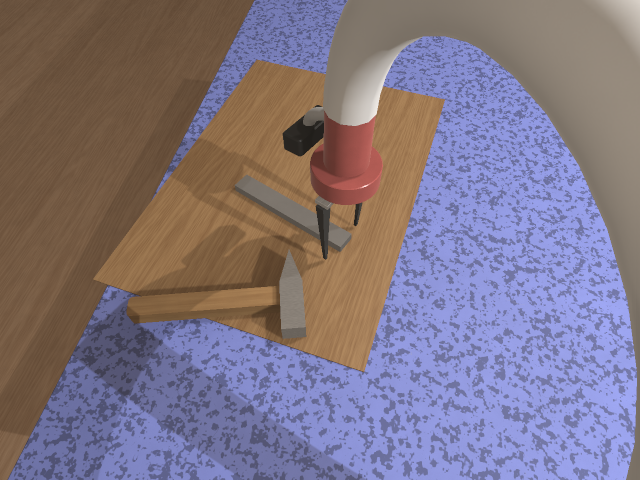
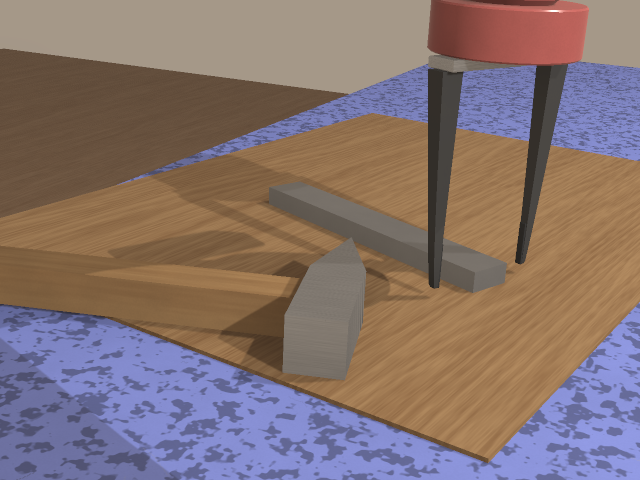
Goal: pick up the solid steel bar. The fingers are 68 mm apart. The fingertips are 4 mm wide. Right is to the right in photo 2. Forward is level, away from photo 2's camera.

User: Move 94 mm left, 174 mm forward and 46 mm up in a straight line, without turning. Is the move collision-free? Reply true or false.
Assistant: true
